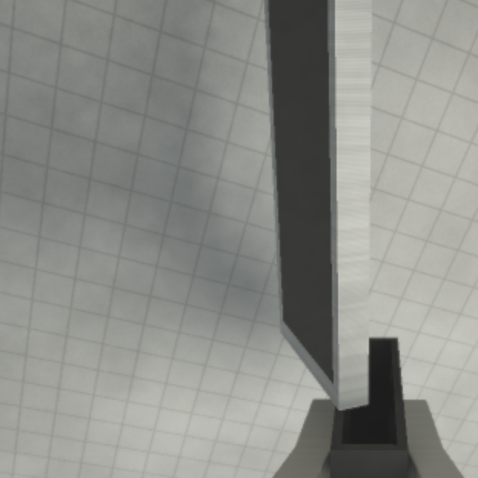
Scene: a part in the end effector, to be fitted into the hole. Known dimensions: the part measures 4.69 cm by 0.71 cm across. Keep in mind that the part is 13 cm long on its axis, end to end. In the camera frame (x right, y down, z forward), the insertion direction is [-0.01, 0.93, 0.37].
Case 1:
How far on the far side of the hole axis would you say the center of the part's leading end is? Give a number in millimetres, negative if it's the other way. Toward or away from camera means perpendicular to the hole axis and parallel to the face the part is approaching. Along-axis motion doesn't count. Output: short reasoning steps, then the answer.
Tip at (319, 364), hole at (370, 384)
Gap along the axis ≈ 0.3 mm
Pushed straight in, it lands at (319, 365)
Its miss has a component of 19.2 px to the far side
Scale that way ≈ 1.86 px/mm
Offset = 19.2 / 1.86 = 10.3 mm
Answer: 10.3
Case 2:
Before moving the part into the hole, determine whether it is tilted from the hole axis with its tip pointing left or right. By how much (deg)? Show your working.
Tip at (319, 364)
50 mm back along its center line: (314, 169)
If it were straight, that would be at (314, 169)
The difference has a component of 0.0 px left
At about 4.37 px/mm, that's 0.0 / 4.37 = 0.0 mm
Its rear end leans asin(0.0 / 50) = 0° that way
Answer: 0°
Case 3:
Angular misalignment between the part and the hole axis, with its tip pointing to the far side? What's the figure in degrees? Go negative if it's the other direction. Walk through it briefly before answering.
Tip at (319, 364)
50 mm back along its center line: (314, 169)
If it were straight, that would be at (314, 169)
The difference has a component of 0.0 px to the far side
At about 0.72 px/mm, that's 0.0 / 0.72 = 0.0 mm
Its rear end leans asin(0.0 / 50) = 0° that way
Answer: 0
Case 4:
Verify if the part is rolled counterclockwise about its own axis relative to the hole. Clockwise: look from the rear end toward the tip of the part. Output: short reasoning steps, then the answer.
Across its tip, its midline runs from (306, 366) to (332, 362)
Matched to the hole, that would run from (305, 364) to (332, 364)
So it's rolled about 24° counterclockwise
Answer: Yes
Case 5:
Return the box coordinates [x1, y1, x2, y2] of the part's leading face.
[280, 328, 368, 410]
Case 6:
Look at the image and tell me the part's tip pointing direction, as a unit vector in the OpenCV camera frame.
[-0.01, 0.93, 0.37]
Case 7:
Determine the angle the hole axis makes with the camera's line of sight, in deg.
61
